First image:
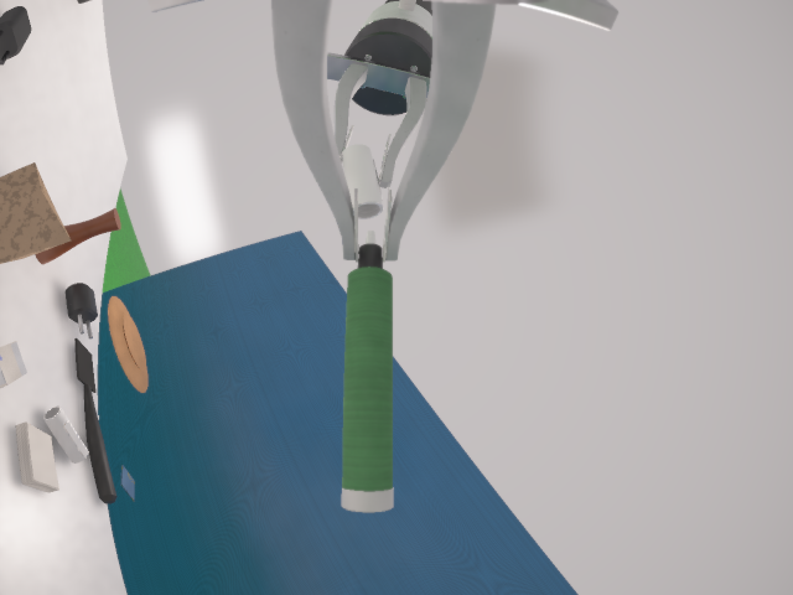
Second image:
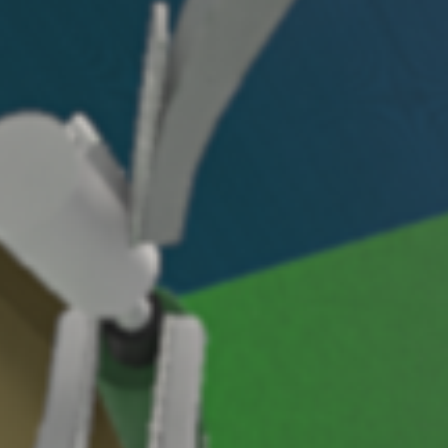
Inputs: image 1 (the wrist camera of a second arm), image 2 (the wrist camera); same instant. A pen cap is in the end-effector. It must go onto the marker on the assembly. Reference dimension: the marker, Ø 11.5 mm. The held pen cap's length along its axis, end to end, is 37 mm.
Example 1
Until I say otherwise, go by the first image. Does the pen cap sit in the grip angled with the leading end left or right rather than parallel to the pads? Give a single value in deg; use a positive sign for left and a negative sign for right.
-20
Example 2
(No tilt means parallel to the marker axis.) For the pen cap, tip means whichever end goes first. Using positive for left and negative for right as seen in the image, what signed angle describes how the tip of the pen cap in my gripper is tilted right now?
-11°
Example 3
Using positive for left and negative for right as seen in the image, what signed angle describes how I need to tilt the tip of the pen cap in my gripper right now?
11°
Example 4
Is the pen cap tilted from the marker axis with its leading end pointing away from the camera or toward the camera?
away
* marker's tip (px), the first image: (371, 232)
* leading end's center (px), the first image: (367, 211)
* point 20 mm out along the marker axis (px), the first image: (371, 197)
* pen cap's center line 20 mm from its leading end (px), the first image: (361, 178)
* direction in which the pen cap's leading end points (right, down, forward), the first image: [0.19, 0.94, -0.30]
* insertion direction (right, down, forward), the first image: [0.00, 0.94, -0.35]
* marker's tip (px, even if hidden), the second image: (127, 294)
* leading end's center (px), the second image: (107, 268)
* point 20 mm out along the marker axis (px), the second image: (115, 247)
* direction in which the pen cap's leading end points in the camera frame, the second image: [0.30, 0.22, 0.93]
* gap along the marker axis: 12 mm
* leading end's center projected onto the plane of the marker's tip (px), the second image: (114, 294)
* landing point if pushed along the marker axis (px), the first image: (366, 232)
